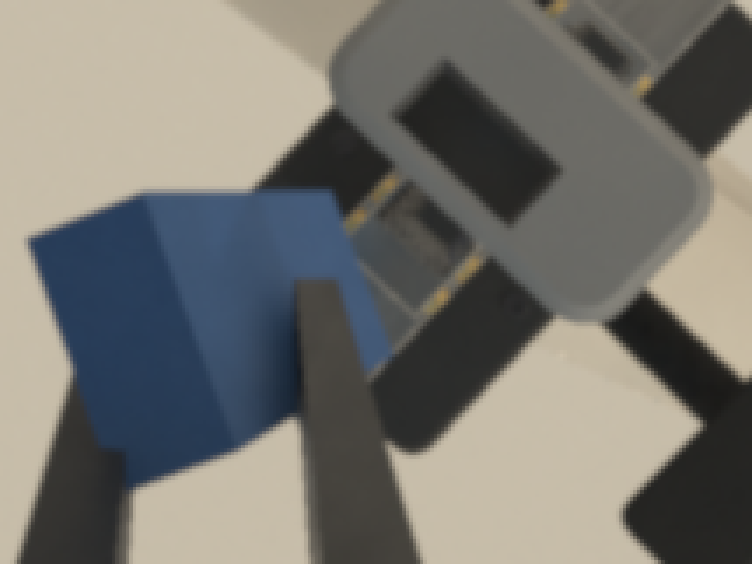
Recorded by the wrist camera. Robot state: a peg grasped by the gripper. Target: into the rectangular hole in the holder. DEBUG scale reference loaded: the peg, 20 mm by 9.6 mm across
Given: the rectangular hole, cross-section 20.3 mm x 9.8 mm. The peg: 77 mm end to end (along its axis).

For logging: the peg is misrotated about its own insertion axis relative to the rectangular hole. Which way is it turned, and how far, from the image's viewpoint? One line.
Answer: clockwise 25 degrees

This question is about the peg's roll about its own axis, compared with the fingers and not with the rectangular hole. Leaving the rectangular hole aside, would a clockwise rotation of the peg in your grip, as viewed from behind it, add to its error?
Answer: No

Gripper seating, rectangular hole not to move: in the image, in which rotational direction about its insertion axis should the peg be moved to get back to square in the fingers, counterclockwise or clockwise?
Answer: Clockwise

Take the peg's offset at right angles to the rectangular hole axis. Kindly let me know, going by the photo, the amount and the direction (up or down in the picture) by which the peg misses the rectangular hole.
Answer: Down, 17 mm

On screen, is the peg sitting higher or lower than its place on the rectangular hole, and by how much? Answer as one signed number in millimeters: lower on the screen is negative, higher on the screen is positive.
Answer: -17 mm

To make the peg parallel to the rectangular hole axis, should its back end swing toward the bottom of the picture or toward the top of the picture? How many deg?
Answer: 0°

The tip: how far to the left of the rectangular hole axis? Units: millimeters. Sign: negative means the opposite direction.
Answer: 18

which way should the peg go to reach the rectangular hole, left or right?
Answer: right

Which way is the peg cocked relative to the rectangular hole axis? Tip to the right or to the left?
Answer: right

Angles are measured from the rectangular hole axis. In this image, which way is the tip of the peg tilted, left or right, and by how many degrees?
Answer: Right, 7 degrees
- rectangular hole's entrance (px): (476, 142)
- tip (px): (323, 287)
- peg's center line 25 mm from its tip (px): (278, 300)
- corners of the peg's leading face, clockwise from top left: (255, 221), (331, 191), (393, 355), (316, 384)
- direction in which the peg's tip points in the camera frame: [0.19, 0.05, 0.98]
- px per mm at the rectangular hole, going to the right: 8.3

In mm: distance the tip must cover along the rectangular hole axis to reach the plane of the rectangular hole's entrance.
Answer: Can't tell exactly from nearly end-on: about 6 to 29 mm. A side view would settle it.
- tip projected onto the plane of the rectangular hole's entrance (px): (330, 282)
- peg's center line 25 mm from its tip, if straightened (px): (308, 300)
